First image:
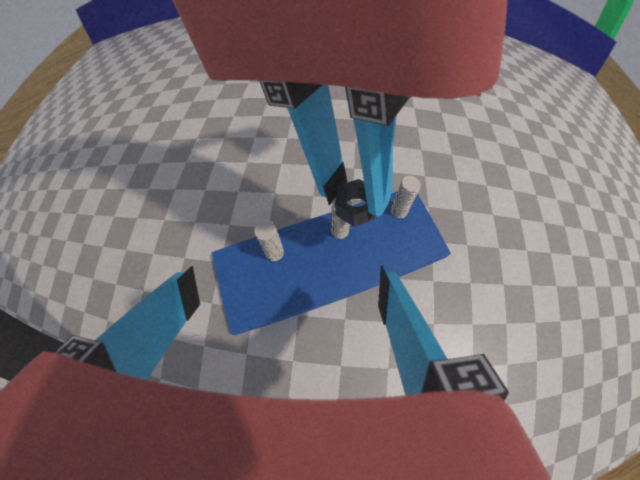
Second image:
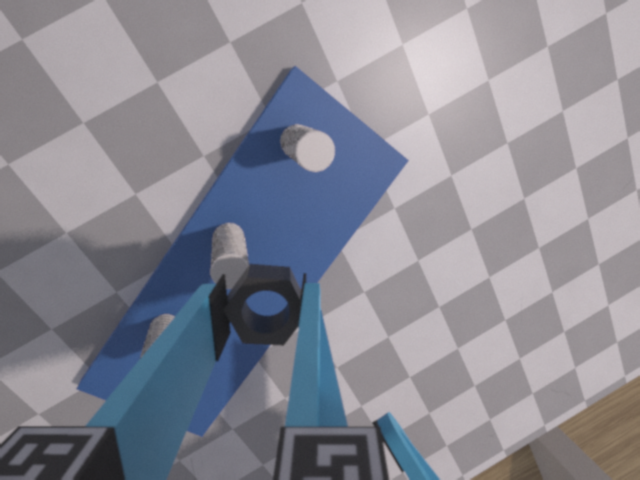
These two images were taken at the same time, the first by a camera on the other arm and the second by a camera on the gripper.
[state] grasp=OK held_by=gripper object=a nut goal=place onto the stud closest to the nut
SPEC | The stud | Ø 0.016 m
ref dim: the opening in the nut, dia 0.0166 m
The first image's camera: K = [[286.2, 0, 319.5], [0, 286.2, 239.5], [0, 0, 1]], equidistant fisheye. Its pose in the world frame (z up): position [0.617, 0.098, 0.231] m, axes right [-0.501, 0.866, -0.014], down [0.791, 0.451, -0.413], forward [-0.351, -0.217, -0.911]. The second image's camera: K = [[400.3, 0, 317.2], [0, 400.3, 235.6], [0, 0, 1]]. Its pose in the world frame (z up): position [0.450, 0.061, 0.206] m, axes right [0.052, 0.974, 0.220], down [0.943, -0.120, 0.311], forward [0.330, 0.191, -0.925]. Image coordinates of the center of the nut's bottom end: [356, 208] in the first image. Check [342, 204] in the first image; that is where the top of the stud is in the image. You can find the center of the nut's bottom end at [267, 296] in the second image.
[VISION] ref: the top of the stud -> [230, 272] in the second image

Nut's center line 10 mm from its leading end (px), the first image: [356, 199]
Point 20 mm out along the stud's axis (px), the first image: [344, 188]
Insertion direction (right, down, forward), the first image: [0.01, 0.41, 0.91]
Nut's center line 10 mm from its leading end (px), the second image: [266, 307]
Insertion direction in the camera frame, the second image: [-0.22, -0.31, 0.92]
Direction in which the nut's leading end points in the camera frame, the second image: [-0.09, -0.29, 0.95]
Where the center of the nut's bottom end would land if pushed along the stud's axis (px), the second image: [263, 281]
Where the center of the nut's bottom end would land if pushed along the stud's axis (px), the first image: [354, 218]
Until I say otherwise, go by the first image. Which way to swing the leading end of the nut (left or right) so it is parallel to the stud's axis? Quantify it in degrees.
Left, 6°
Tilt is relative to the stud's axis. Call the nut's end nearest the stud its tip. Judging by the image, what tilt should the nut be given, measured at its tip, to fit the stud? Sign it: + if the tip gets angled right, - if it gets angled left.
-6°
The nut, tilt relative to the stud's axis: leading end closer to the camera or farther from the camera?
Closer
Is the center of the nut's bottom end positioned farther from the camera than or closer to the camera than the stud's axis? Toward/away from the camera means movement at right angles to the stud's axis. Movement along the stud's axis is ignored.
Closer
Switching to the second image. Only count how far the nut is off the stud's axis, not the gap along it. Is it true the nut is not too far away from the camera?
No
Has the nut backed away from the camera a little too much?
Yes
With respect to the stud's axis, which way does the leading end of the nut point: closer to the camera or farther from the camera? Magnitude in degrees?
Farther, 3°
